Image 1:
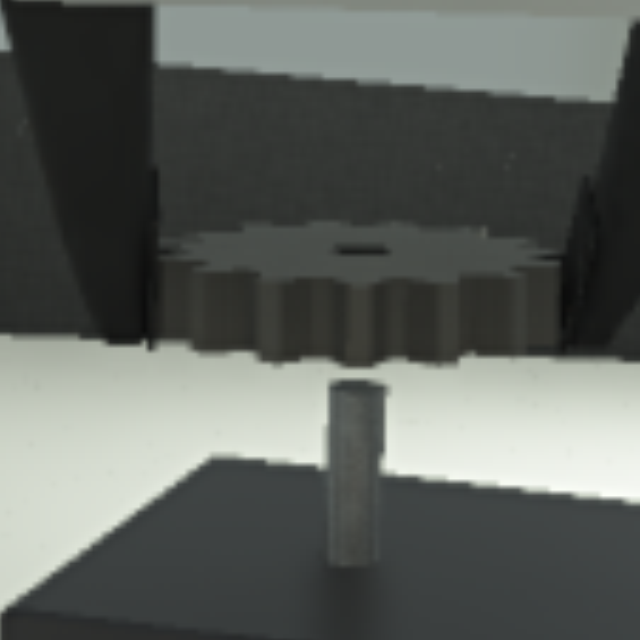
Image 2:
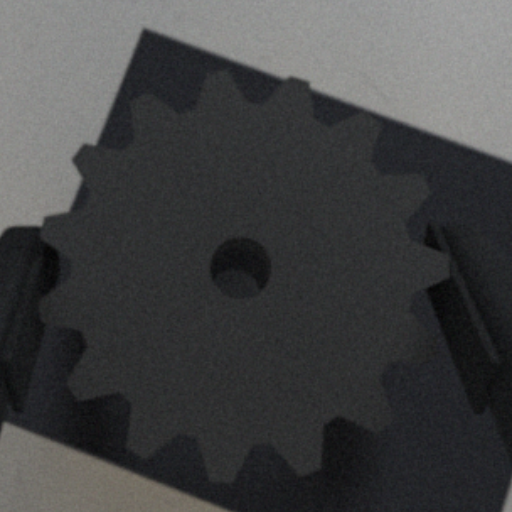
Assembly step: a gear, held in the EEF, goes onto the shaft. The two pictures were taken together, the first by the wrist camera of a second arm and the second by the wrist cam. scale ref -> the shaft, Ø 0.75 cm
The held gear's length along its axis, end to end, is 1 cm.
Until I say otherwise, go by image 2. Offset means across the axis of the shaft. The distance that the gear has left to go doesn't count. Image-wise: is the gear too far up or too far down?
Too far up

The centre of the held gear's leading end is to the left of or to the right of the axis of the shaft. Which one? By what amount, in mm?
0.2 mm right

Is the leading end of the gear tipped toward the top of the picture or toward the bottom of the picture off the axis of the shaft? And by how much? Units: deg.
2 deg down

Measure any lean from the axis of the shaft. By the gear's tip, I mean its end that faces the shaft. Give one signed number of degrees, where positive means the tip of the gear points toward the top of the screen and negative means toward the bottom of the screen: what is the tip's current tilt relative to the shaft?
-2

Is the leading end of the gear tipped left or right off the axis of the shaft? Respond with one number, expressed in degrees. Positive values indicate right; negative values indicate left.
2

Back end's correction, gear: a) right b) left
a
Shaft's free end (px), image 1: [357, 386]
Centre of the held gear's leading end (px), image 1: [360, 327]
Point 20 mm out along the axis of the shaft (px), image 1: [365, 233]
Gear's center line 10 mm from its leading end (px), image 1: [361, 251]
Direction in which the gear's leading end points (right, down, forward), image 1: [-0.03, 0.98, 0.17]
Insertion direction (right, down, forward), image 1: [-0.06, 0.98, 0.19]
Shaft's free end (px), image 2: [234, 293]
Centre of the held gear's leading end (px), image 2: [238, 274]
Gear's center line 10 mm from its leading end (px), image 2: [240, 267]
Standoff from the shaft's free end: 7.1 mm
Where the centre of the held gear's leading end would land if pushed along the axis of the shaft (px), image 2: [235, 276]
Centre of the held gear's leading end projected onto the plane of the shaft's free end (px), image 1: [357, 381]

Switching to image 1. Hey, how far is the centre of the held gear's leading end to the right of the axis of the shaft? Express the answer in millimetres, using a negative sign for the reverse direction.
-0.1
